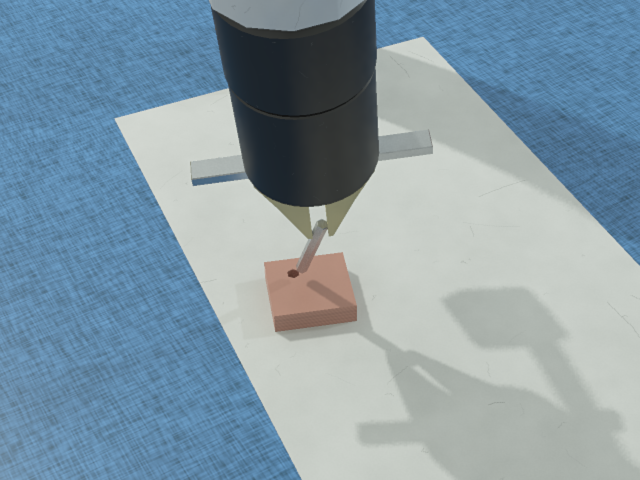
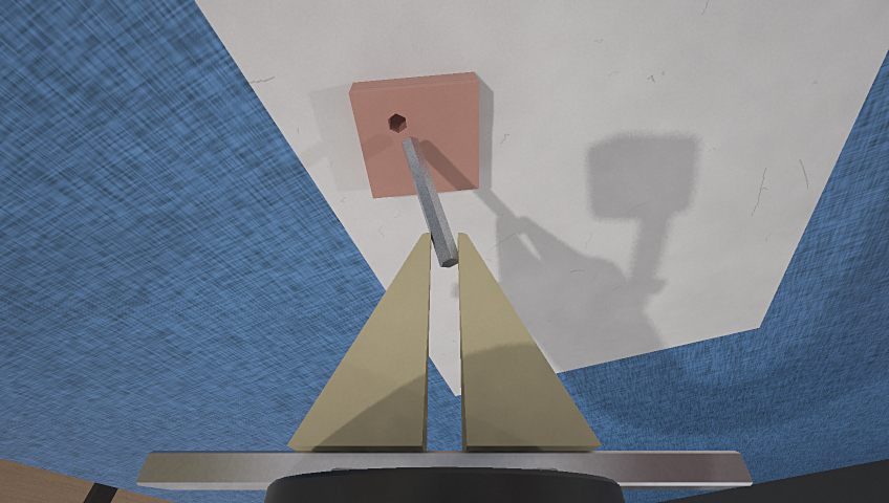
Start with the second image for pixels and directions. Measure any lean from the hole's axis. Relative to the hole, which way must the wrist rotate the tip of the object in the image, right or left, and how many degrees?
Right, 14.5 degrees
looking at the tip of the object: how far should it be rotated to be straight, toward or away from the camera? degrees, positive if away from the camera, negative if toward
+18.3°
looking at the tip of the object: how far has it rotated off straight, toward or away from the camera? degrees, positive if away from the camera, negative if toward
-18.3°
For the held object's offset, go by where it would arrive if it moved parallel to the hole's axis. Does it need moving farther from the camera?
No.
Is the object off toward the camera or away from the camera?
away from the camera
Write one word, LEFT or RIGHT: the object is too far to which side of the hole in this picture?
RIGHT
